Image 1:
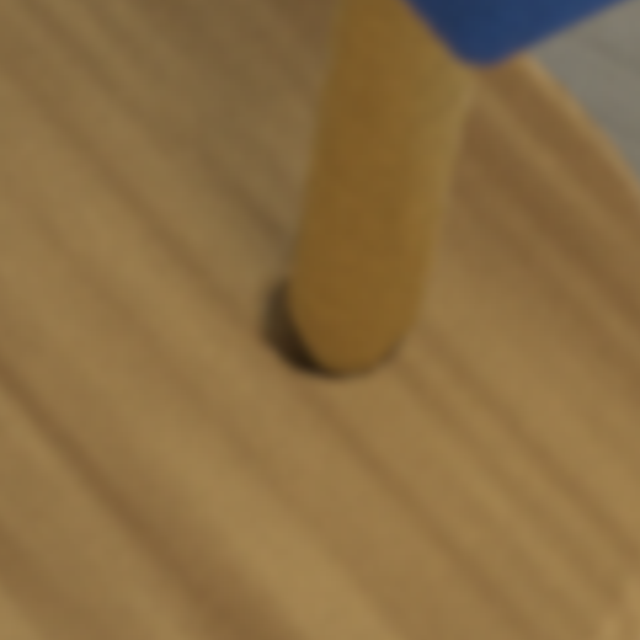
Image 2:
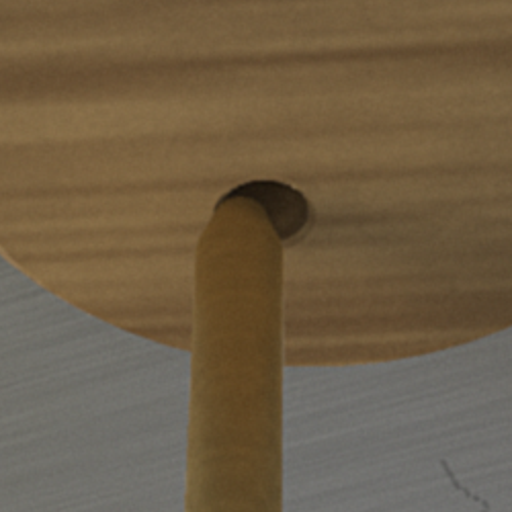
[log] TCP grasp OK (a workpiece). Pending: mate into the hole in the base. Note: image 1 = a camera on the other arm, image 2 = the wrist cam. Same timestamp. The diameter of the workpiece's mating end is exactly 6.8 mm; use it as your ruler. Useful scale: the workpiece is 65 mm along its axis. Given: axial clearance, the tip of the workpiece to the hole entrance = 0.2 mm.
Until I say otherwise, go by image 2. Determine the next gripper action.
Tilt the workpiece's rear end 2° away from the camera, pivoting on its tip. Shift the workpiece 2 mm right. Then push it straight in.
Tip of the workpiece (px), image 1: [346, 341]
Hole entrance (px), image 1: [330, 314]
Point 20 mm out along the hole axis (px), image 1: [387, 56]
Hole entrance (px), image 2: [264, 216]
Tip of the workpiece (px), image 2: [240, 215]
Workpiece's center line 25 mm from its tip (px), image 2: [234, 461]
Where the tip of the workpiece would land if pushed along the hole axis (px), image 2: [240, 213]
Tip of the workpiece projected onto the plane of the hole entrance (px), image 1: [345, 343]
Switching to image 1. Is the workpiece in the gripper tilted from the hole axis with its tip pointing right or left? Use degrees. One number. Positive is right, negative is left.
1
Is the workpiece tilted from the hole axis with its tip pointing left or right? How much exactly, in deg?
Right, 1°
